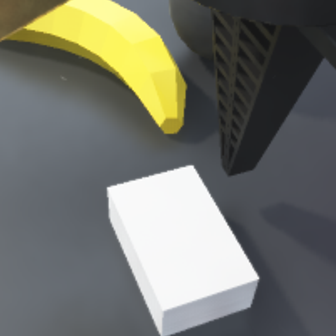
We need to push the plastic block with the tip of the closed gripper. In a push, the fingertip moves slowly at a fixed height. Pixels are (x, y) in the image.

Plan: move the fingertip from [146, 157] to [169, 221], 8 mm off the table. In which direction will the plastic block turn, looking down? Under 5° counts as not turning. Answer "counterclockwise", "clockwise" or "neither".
neither

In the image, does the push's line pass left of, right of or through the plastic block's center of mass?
Through it

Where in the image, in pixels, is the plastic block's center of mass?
[177, 246]

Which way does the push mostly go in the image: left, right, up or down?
down
